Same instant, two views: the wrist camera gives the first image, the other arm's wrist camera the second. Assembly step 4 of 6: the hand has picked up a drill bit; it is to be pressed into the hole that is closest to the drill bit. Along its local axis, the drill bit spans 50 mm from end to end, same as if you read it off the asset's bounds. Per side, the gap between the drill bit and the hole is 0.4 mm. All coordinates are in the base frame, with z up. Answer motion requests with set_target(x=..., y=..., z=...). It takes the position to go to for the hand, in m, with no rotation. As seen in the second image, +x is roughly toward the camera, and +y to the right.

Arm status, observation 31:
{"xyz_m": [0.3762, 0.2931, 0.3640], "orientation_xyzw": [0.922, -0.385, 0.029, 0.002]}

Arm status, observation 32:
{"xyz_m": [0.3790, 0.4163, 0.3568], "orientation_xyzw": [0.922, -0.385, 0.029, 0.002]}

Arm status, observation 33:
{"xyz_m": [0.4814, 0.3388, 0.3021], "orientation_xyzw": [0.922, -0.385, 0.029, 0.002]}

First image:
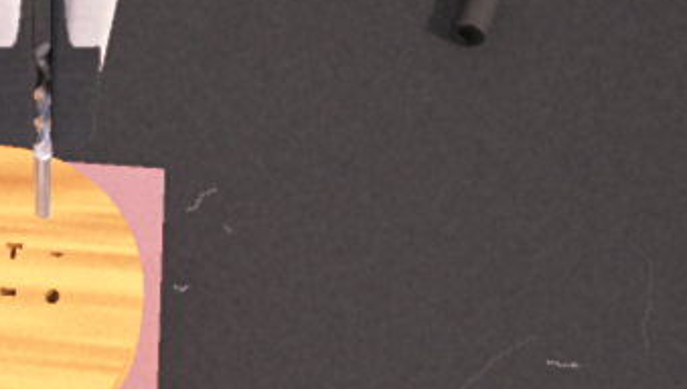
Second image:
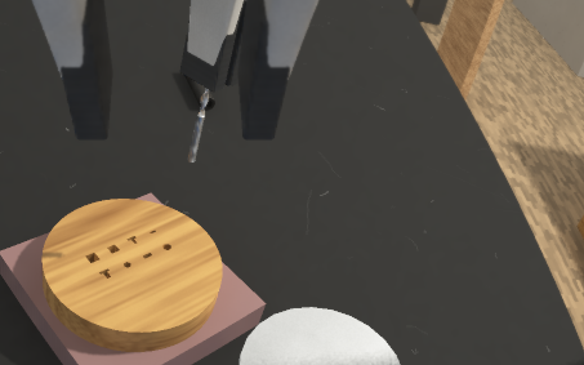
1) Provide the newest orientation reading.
[0.922, -0.385, 0.029, 0.002]
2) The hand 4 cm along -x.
set_target(x=0.4414, y=0.3388, z=0.3021)
